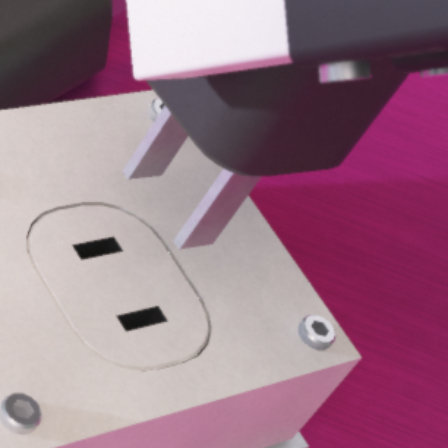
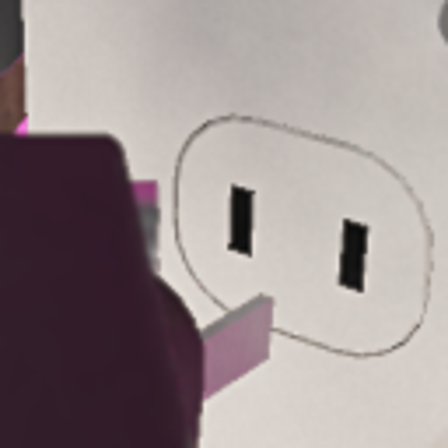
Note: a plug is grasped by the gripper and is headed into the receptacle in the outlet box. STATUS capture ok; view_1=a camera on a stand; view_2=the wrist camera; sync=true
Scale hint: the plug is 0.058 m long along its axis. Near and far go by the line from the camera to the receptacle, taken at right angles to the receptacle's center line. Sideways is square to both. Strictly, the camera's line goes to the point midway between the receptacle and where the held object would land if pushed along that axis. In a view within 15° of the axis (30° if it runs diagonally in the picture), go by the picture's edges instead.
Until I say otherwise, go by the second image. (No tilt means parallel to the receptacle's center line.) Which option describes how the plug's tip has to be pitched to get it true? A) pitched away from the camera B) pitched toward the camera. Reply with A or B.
B
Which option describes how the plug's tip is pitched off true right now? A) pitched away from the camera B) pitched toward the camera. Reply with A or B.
A
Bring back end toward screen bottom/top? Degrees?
Toward screen bottom, 6°
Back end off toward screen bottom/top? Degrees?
Toward screen top, 6°
